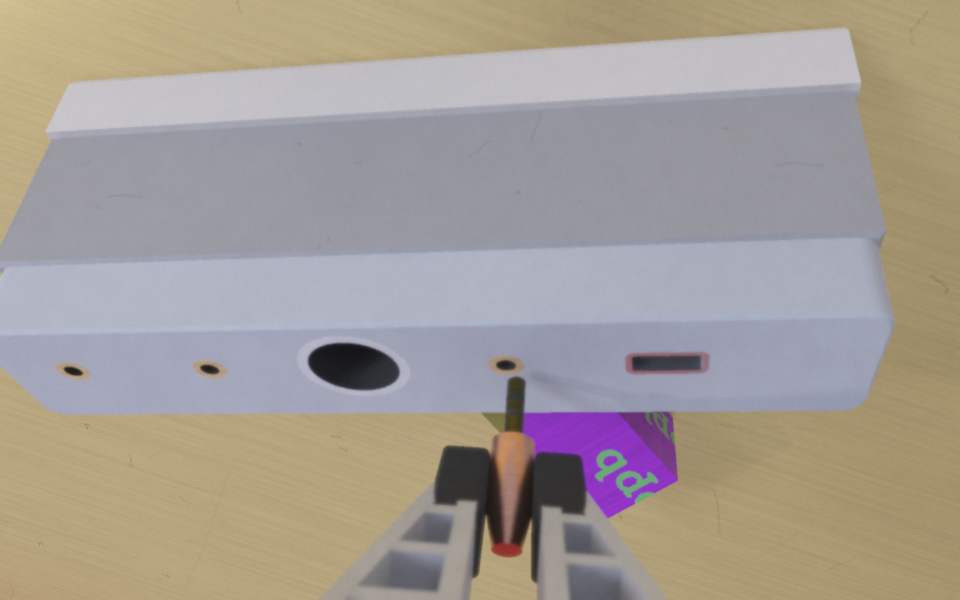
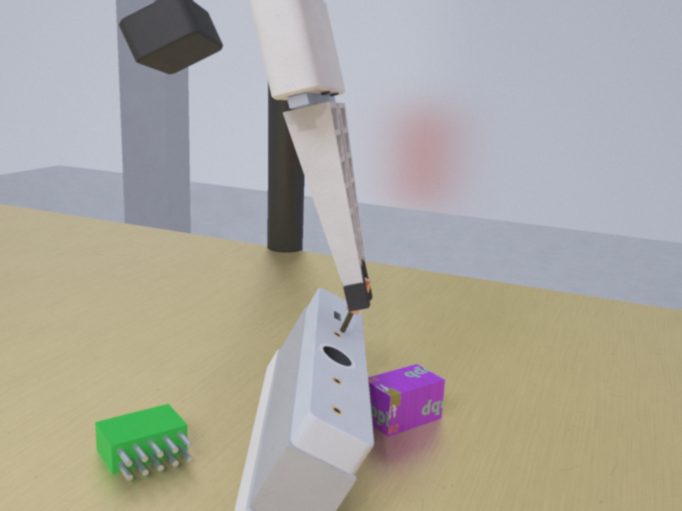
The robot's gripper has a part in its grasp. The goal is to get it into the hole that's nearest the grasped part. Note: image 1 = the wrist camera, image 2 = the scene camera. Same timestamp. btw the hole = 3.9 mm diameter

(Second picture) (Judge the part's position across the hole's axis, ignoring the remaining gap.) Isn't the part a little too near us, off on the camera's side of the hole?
No
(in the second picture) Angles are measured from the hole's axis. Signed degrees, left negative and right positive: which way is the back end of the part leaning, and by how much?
-5°
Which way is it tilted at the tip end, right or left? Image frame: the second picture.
right
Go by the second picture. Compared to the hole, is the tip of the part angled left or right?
Right.
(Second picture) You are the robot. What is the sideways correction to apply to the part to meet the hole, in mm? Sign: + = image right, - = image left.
-1.4 mm
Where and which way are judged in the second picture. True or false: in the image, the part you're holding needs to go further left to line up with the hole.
True
